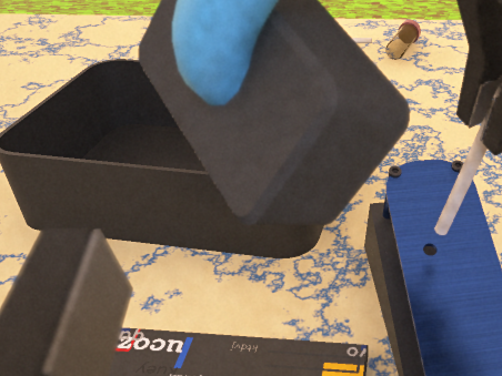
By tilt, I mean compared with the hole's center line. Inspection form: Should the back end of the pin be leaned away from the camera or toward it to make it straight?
The back end should be leaned 8.3° toward the camera.

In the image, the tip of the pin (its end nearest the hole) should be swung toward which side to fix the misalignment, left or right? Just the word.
right

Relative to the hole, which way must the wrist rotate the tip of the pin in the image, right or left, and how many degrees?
Right, 5.0 degrees

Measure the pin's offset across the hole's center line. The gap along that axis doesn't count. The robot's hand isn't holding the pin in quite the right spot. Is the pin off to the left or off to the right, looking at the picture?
It's off to the right.

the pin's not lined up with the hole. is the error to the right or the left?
to the right
